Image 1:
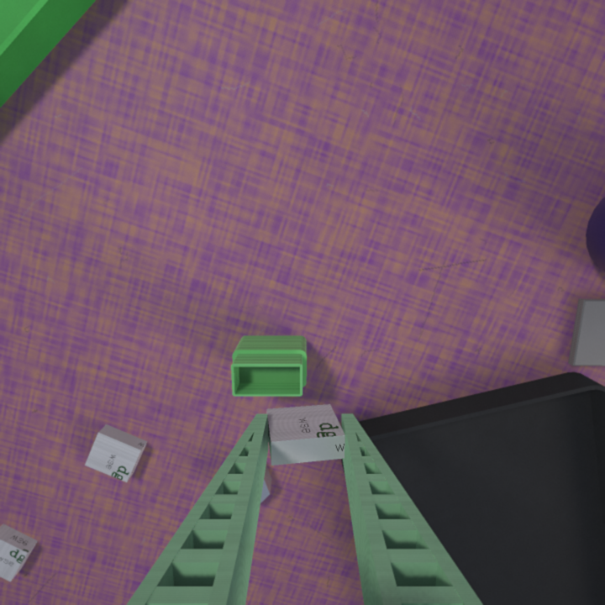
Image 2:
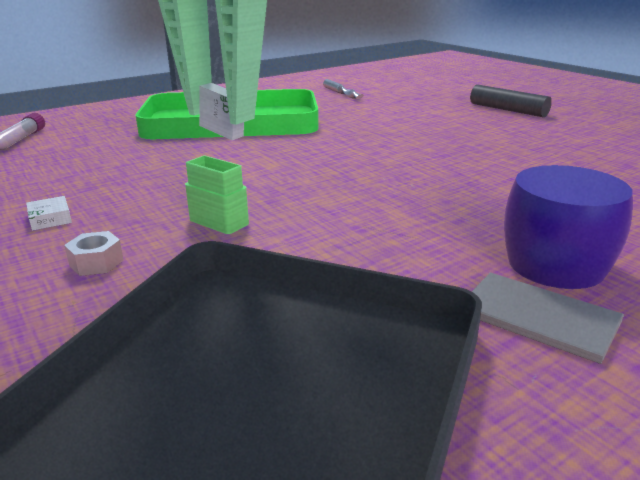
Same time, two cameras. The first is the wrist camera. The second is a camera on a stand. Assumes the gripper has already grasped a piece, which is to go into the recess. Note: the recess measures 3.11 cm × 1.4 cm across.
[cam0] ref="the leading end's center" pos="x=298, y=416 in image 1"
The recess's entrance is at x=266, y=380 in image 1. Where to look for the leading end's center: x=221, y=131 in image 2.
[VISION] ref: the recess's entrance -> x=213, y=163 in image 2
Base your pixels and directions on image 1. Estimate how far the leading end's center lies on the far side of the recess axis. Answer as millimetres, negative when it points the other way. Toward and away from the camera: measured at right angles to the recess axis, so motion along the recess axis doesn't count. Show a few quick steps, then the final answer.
Image 1: leading end at x=298, y=416, recess at x=266, y=380
Image 2: leading end at x=221, y=131, recess at x=213, y=163
Let g be the gap along the axis, d the offset away from image 1's camera, and s the offset to the right in image 1
s ≈ 16.0 mm
In image 1 it looks 11.4 mm out along the axis: 0.41 g + 0.91 d - 0.1 s = 11.4
In image 2 it looks 18.3 mm out along the axis: 0.94 g - 0.19 d - 0.27 s = 18.3
Solving: g = 24.7 mm, d = 3.2 mm
=> 3.2
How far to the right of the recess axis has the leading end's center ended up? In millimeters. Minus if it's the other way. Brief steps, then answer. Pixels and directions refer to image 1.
Leading end at x=298, y=416, recess at x=266, y=380
Gap along the axis ≈ 24.7 mm
Pushed straight in, it lands at x=299, y=390
Its miss has a component of 33.7 px right
Scale that way ≈ 2.11 px/mm
Offset = 33.7 / 2.11 = 16.0 mm
=> 16.0
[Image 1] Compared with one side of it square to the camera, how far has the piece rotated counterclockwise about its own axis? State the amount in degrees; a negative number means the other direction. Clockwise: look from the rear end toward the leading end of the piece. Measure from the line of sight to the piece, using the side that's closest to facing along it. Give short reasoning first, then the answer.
Across its leading end, its midline runs from x=266, y=419 to x=330, y=414
Square to the camera, that would run from x=268, y=426 to x=329, y=407
So it's rolled about 14° clockwise
=> -14
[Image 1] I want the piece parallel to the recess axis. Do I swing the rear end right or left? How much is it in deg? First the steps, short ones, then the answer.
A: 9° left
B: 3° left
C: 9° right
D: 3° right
Leading end at x=298, y=416
20 mm back along its center line: x=306, y=444
If it were straight, that would be at x=298, y=444
The difference has a component of 8.7 px right
At about 2.76 px/mm, that's 8.7 / 2.76 = 3.2 mm
Its rear end leans asin(3.2 / 20) = 9° that way, so its leading end points left
=> A
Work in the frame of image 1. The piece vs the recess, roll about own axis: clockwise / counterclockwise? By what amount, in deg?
0°
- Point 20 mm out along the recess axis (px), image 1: x=262, y=399
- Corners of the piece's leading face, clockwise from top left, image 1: x=266, y=409, x=330, y=404, x=329, y=424, x=267, y=429
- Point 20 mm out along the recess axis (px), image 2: x=210, y=132
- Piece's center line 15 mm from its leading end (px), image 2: x=221, y=106
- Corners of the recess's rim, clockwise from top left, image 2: x=187, y=161, x=204, y=155, x=239, y=165, x=223, y=172
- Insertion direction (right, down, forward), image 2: [0.01, 0.89, 0.46]
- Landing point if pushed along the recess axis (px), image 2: x=225, y=171
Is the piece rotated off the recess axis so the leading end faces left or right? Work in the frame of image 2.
Left
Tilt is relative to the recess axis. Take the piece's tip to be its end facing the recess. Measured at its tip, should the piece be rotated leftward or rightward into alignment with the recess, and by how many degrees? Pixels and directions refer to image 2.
Rightward, 6°
